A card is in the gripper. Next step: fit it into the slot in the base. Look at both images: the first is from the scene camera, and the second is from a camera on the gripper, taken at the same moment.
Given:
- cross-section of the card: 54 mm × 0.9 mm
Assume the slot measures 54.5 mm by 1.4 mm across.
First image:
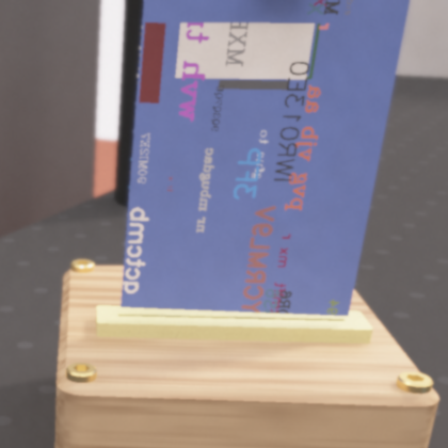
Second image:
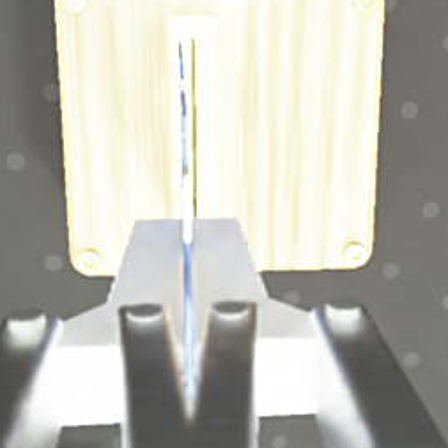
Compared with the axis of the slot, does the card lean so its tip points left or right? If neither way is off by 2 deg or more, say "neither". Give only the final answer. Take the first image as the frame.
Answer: neither
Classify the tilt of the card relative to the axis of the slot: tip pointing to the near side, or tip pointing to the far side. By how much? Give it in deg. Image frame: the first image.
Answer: near side, 1 deg
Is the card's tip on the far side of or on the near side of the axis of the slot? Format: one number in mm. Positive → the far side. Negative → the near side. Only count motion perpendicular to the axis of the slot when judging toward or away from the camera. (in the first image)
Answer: -3.2
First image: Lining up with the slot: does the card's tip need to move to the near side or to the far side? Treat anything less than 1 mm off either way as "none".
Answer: far side
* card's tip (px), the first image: (232, 311)
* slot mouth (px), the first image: (229, 317)
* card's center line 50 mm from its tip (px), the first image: (261, 97)
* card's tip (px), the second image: (181, 142)
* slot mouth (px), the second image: (194, 140)
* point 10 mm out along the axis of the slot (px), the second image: (194, 149)
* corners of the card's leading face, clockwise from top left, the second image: (178, 45), (181, 45), (185, 233), (181, 233)
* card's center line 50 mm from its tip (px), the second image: (184, 204)
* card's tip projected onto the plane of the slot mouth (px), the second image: (181, 140)
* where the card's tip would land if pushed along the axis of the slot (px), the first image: (231, 322)
